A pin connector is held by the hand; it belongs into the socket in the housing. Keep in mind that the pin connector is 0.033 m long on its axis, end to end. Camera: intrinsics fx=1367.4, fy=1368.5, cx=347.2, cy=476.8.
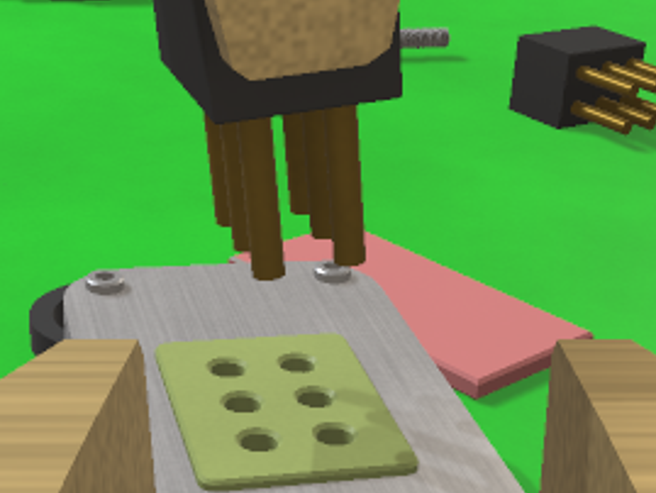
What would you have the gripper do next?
Swing the pin connector's tail end 8 degrees right, pivoting on its leading end. Then push it straight in.

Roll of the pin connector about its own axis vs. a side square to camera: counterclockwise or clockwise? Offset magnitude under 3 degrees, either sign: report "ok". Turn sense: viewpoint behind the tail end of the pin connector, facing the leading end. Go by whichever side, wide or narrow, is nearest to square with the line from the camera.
Counterclockwise

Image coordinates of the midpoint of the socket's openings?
(279,399)

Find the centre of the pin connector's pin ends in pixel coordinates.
(287,240)

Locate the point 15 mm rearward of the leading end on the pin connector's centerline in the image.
(274,89)

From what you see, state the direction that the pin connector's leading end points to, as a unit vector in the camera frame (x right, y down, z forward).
[0.06, 0.86, 0.50]

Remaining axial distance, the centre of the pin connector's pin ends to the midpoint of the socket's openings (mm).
18 mm

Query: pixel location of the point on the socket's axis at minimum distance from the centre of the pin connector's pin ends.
(287,239)

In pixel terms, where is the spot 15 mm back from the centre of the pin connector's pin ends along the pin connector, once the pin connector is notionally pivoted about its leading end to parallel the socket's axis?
(295,90)

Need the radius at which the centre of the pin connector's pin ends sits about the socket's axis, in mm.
0 mm
